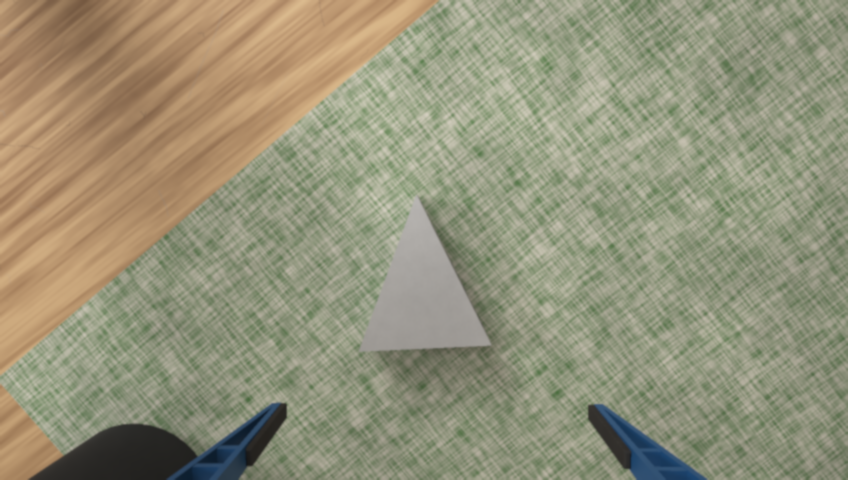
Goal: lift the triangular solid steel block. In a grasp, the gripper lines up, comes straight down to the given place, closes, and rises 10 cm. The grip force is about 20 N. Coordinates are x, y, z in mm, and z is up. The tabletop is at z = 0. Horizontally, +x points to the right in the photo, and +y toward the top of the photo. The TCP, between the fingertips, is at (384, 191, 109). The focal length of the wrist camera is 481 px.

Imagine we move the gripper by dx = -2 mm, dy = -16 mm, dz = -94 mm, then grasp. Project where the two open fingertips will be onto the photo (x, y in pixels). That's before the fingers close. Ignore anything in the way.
(341, 362) and (523, 362)

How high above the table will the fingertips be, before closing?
15 mm

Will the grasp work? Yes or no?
No
